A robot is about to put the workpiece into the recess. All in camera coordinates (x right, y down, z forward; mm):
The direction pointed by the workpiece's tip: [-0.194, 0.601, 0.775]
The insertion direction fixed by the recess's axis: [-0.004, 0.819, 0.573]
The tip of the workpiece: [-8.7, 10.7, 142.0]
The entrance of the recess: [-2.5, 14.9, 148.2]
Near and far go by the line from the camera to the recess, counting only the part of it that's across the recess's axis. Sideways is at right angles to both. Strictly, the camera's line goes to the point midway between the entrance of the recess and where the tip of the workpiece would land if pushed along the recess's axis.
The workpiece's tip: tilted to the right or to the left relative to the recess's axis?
Left

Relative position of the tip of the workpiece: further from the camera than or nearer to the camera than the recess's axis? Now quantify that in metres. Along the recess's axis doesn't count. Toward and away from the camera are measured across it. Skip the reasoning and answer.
Nearer, 0.0024 m

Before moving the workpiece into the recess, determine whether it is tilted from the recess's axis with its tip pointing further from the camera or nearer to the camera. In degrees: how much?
Further, 18 degrees

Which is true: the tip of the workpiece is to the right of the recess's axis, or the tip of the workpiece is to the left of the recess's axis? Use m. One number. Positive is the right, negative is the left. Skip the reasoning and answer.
-0.0063
